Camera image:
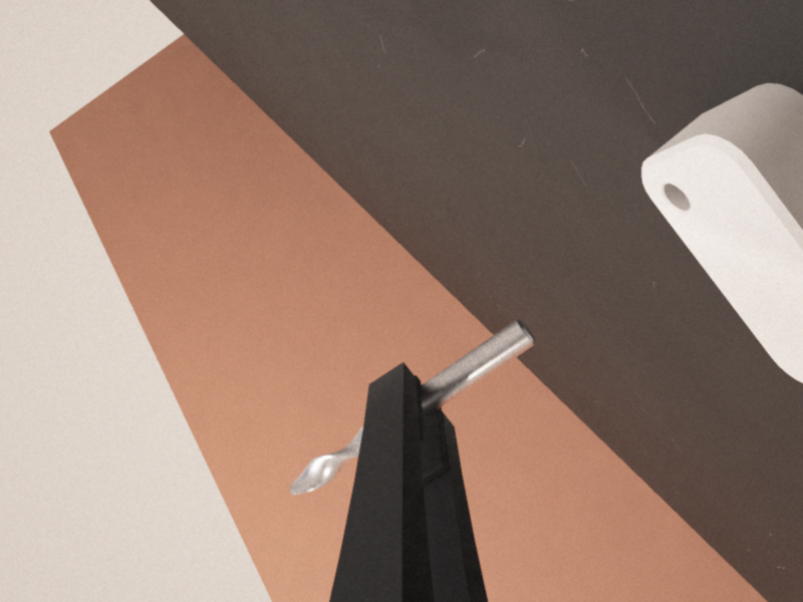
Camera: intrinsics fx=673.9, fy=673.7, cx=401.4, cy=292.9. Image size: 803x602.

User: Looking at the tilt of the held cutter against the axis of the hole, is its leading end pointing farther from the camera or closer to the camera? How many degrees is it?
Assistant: 18.7° closer
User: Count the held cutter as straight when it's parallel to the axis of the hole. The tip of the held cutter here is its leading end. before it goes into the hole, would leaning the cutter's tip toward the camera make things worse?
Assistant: yes
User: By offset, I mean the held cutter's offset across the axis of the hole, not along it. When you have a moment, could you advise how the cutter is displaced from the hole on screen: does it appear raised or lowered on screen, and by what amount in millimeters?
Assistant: Lowered, 1.6 mm
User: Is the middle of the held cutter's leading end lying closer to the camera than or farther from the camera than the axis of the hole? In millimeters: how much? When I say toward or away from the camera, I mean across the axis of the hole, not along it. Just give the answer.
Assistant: 3.0 mm closer
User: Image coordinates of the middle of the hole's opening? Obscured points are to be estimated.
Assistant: [675, 198]
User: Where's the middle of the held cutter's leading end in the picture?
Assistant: [528, 330]
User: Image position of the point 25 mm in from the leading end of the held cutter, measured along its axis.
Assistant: [425, 399]
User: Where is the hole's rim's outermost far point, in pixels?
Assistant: [669, 203]
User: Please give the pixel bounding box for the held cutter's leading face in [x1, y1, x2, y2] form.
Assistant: [520, 320, 535, 340]
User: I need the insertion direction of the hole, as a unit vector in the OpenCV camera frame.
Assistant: [0.78, -0.62, 0.10]
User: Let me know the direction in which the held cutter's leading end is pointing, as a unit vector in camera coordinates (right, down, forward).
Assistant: [0.78, -0.57, -0.24]
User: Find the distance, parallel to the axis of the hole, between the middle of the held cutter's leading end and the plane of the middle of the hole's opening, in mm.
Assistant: 41.8 mm
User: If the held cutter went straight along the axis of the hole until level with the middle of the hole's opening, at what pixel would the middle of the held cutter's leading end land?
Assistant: [686, 199]
